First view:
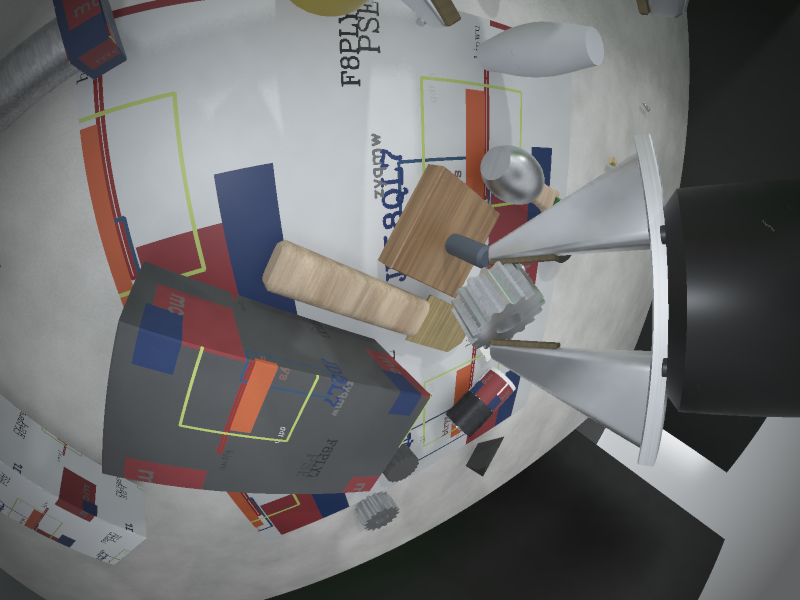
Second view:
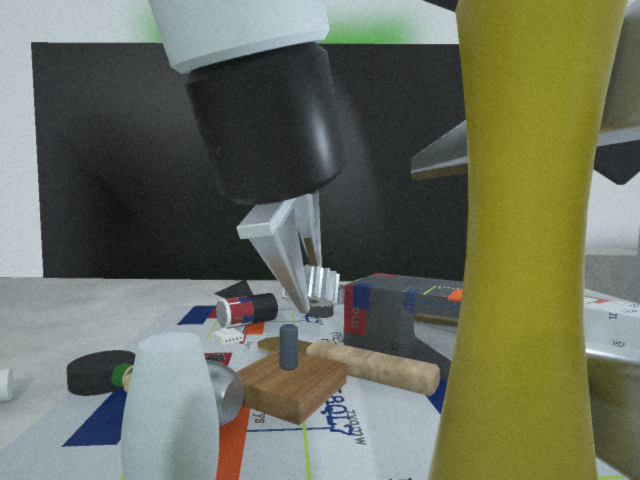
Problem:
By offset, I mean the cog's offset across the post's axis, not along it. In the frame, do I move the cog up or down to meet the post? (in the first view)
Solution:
up
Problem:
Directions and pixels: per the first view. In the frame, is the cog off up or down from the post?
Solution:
down
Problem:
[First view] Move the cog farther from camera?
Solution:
Yes
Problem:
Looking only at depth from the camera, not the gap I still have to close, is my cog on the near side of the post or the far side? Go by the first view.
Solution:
It's on the near side.
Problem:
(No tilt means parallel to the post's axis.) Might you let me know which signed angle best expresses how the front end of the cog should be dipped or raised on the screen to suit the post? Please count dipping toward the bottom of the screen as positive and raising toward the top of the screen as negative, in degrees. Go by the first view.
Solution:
+25°
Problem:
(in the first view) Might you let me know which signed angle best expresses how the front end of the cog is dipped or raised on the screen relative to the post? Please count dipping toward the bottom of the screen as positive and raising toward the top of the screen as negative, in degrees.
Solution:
-25°
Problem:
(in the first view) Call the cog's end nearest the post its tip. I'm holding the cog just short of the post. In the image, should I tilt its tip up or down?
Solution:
Down
